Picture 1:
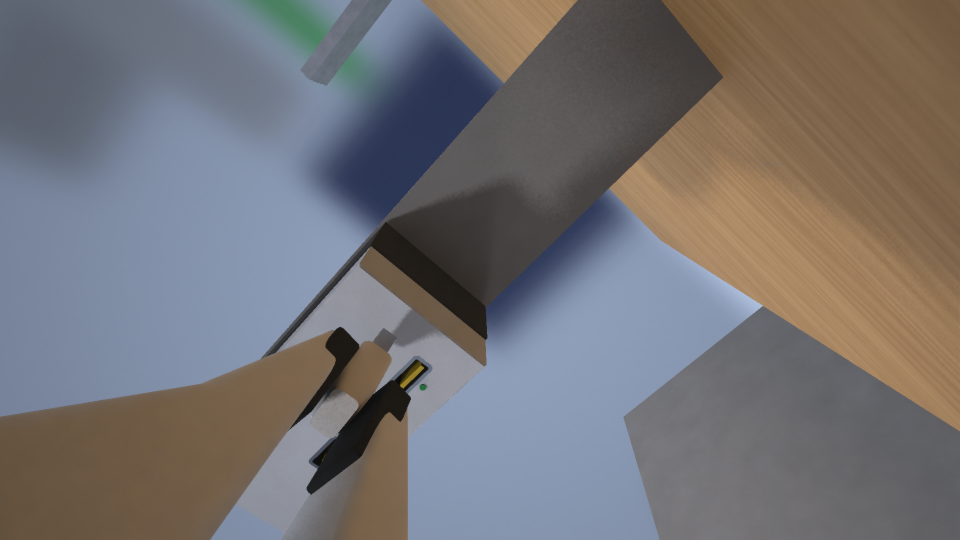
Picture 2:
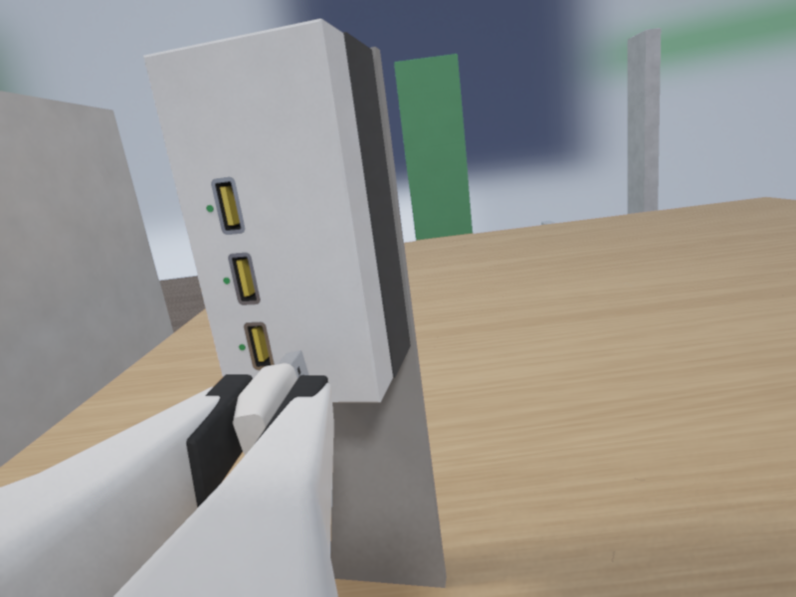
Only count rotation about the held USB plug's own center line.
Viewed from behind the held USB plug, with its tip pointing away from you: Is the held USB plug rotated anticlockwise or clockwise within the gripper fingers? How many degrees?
Anticlockwise, 11°
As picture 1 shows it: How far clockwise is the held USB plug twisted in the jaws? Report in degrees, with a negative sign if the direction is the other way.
-11
